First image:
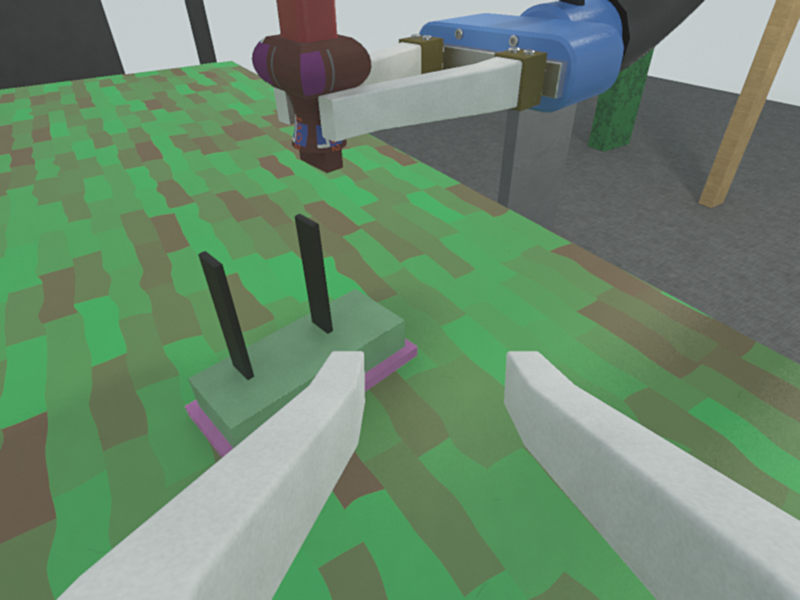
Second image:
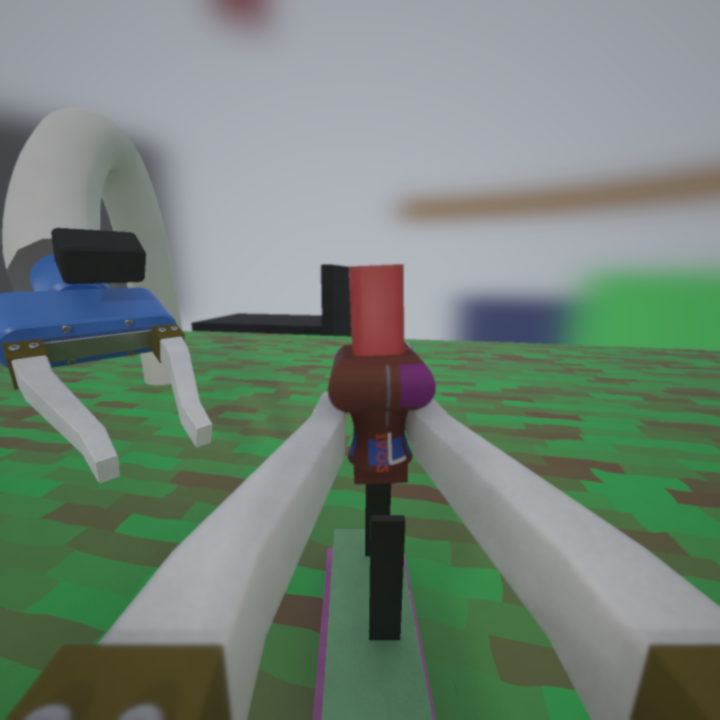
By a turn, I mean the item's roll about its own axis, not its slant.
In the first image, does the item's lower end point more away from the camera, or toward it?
Away

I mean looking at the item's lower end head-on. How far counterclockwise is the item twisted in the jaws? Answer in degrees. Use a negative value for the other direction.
0
